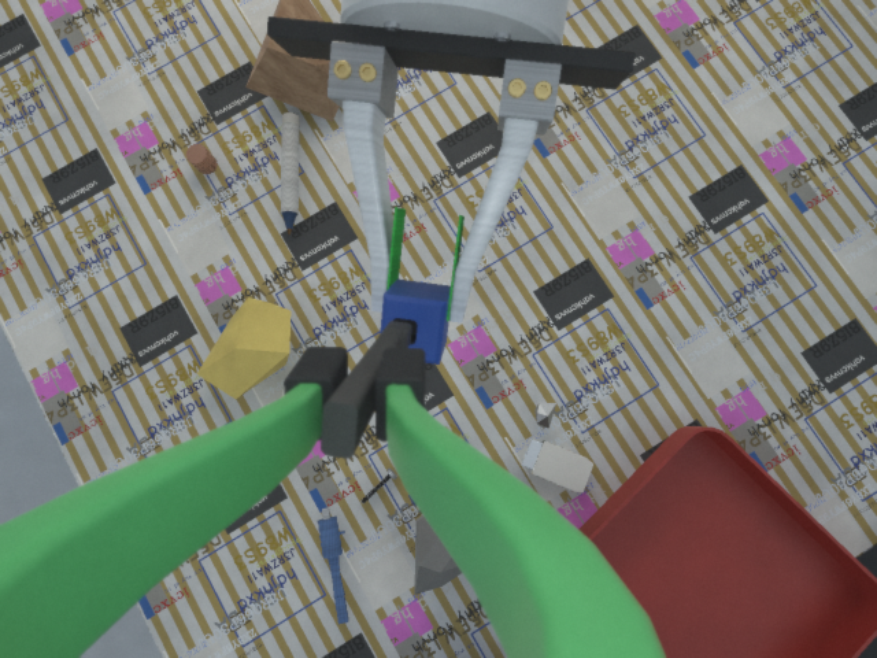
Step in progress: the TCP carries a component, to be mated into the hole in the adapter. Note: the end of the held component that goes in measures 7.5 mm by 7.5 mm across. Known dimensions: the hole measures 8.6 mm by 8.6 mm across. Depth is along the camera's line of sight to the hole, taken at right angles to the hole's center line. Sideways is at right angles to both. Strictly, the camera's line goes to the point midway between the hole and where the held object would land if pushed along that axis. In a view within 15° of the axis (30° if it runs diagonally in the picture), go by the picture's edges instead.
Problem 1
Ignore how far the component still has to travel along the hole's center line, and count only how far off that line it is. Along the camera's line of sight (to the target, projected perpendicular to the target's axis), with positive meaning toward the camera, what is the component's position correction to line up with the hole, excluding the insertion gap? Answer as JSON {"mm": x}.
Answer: {"mm": -1.7}
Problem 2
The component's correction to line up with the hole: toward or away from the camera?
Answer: Away
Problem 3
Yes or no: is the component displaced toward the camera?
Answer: Yes
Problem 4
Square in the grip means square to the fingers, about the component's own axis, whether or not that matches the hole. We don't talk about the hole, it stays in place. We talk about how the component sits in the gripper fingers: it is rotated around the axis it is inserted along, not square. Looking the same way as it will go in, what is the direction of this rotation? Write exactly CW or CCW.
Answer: CW
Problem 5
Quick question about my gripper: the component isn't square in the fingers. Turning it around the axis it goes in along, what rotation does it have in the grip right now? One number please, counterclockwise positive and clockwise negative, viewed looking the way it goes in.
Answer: -6°
